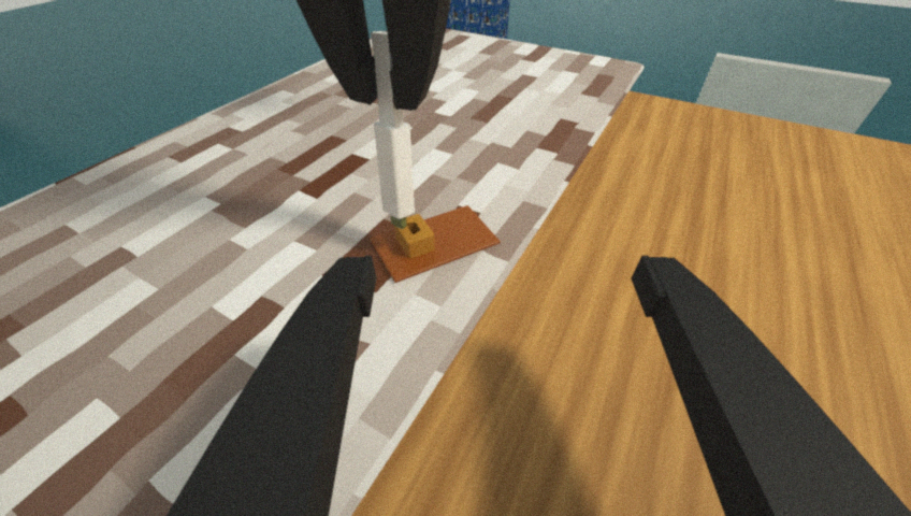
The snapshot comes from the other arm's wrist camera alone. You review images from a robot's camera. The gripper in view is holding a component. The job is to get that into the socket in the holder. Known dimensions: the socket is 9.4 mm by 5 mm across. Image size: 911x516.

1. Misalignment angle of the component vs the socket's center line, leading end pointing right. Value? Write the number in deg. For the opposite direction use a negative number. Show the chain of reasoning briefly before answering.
Leading end at [399, 225]
50 mm back along its center line: [391, 117]
If it were straight, that would be at [386, 126]
The difference has a component of 5.0 px right
At about 2.56 px/mm, that's 5.0 / 2.56 = 2.0 mm
Its tail end leans asin(2.0 / 50) = 2° that way, so its leading end points left
Answer: -2
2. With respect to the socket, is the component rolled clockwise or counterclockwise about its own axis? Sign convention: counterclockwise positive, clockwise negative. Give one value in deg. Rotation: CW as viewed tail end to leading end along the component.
18
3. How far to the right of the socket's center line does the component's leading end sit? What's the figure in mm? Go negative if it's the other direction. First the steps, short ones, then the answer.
Leading end at [399, 225], socket at [413, 227]
Gap along the axis ≈ 4.7 mm
Pushed straight in, it lands at [400, 232]
Its miss has a component of 13.3 px left
Scale that way ≈ 2.08 px/mm
Offset = 13.3 / 2.08 = 6.4 mm
Answer: -6.4
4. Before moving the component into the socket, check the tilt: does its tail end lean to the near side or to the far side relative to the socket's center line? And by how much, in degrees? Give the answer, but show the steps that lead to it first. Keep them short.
Leading end at [399, 225]
50 mm back along its center line: [391, 117]
If it were straight, that would be at [386, 126]
The difference has a component of 10.7 px to the far side
At about 1.19 px/mm, that's 10.7 / 1.19 = 9.0 mm
Its tail end leans asin(9.0 / 50) = 10° that way, so its leading end points to the near side
Answer: far side, 10°
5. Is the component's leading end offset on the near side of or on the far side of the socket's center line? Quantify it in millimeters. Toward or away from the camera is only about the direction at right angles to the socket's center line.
near side, 2.8 mm
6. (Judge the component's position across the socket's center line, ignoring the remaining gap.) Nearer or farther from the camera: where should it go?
farther
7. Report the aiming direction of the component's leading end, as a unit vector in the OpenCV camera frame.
[-0.01, 0.82, 0.57]
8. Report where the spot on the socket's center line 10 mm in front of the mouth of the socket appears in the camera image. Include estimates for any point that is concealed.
[411, 211]
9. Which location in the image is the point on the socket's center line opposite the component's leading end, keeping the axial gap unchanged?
[412, 220]
